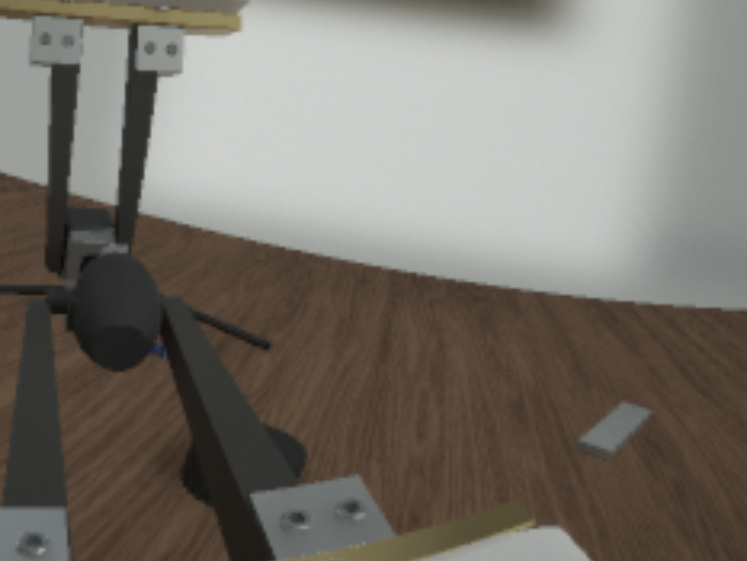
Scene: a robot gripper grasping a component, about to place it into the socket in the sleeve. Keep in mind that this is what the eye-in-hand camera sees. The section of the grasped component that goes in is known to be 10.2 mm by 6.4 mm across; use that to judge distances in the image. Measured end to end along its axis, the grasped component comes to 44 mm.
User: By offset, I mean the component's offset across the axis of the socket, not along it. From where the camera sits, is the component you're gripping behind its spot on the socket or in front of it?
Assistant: In front
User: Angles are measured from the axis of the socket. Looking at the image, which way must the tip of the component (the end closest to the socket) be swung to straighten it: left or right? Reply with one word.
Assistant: left
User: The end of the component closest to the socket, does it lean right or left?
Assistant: It leans right.
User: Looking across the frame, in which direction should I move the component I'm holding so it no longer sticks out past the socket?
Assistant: To the left.
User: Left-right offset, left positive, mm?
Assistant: -6.6 mm
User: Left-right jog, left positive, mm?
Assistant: 6.6 mm
